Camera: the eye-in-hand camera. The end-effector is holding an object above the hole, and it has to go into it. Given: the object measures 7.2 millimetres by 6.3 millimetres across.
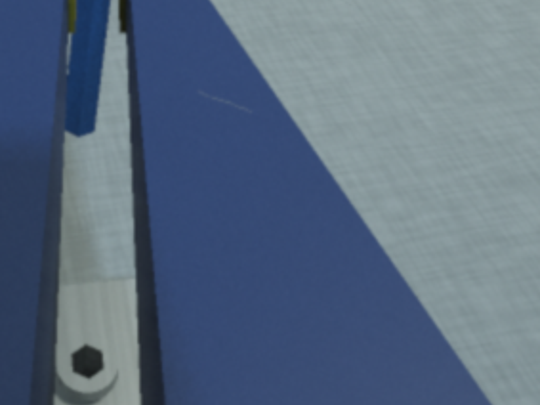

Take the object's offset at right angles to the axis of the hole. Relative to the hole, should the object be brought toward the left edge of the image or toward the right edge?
It should be brought toward the right edge.
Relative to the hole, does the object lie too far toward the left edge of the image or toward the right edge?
It lies too far toward the left edge.
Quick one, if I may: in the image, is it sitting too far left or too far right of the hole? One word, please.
left
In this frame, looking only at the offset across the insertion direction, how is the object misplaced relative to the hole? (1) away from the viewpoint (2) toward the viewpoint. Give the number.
1
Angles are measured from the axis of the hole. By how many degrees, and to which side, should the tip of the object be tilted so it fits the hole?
5° to the right
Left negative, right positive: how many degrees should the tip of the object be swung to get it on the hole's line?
5°
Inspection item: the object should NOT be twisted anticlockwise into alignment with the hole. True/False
False
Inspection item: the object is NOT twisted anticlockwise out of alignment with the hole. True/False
True
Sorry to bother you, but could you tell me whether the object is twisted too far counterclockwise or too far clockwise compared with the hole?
Clockwise
